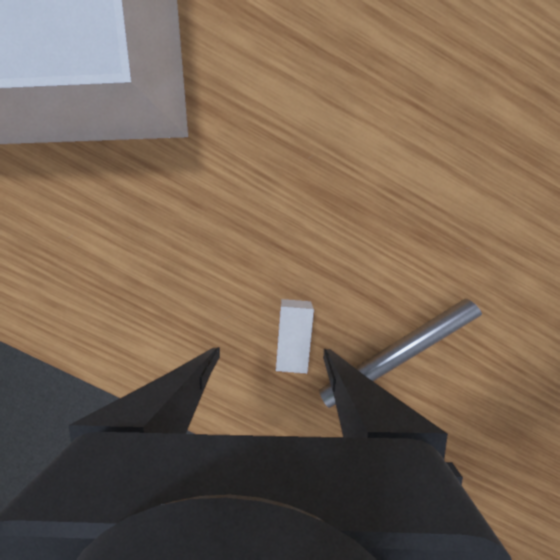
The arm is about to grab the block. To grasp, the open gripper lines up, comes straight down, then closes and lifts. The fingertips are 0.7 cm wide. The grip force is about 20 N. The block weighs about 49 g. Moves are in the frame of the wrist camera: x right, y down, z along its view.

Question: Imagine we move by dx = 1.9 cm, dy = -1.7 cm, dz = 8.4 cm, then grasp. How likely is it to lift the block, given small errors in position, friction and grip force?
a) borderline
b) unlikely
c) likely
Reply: c

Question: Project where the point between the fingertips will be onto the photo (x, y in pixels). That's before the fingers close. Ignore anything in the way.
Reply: (293, 310)

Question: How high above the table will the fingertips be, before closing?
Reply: 1.6 cm
